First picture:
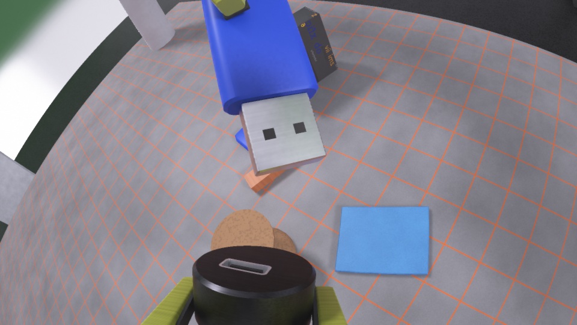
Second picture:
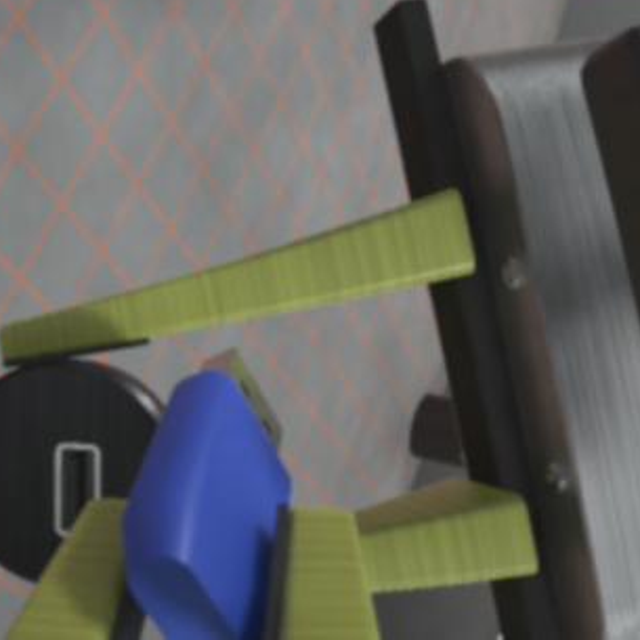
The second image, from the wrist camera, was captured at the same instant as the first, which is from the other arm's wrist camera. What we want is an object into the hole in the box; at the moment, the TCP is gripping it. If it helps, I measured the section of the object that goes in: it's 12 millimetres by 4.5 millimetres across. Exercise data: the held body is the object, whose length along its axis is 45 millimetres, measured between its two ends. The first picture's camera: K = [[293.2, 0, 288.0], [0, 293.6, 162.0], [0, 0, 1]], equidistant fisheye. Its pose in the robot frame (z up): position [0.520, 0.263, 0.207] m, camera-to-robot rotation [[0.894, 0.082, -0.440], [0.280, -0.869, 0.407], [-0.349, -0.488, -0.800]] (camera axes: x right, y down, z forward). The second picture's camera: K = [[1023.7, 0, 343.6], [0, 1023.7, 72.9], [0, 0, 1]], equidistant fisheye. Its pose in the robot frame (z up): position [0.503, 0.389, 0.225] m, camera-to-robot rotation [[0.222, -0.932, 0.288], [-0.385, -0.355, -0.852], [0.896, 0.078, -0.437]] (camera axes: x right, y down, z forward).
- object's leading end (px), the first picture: (290,166)
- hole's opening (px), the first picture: (245,266)
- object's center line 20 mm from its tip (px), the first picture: (261,63)
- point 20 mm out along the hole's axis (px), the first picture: (247,196)
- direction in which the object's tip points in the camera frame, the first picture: [0.27, 0.95, -0.15]
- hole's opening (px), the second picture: (77,490)
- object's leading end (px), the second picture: (243,395)
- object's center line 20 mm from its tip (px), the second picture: (224,475)
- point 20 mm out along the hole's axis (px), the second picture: (56,511)
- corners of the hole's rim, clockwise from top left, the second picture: (60,447), (95,449), (95,533), (60,531)
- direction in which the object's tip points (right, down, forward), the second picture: [0.00, -0.10, 0.99]
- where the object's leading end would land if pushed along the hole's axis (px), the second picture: (238,386)
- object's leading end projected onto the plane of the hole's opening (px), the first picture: (280,322)
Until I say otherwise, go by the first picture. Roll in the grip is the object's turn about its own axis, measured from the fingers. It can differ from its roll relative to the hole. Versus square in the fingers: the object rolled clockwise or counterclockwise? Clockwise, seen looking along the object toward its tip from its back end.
counterclockwise
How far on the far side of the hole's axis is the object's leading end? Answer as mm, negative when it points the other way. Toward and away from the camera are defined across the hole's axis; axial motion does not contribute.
-27.3
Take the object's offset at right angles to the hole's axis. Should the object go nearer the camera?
No
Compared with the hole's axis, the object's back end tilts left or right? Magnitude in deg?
18° left
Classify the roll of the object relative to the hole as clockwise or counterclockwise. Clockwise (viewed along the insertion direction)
counterclockwise
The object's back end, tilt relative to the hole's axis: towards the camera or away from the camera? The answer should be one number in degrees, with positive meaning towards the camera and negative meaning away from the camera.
-13
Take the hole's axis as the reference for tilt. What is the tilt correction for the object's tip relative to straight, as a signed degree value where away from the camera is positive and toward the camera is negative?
+13°
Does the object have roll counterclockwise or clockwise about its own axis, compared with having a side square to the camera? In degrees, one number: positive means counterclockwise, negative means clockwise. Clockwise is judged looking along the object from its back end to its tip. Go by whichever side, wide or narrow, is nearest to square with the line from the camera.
16
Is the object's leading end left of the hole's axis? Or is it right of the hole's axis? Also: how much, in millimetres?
8.5 mm right
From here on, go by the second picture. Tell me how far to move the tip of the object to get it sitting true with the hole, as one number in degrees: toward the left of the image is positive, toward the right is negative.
6°
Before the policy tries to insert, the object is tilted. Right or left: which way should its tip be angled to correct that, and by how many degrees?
Left, 6 degrees
